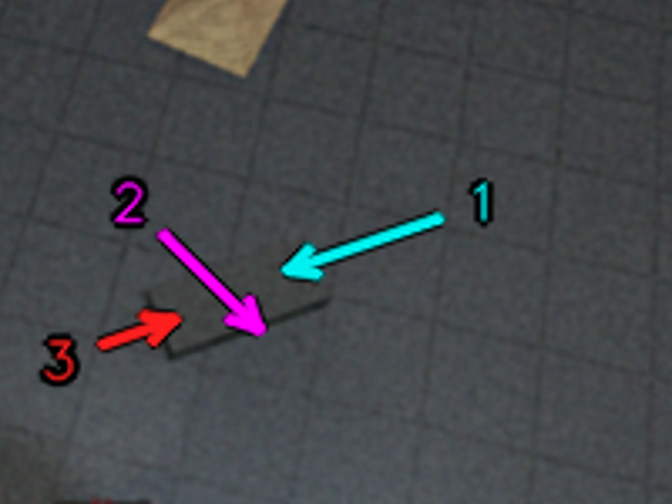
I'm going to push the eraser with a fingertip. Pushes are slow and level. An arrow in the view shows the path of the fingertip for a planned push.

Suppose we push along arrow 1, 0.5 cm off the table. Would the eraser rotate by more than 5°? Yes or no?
No
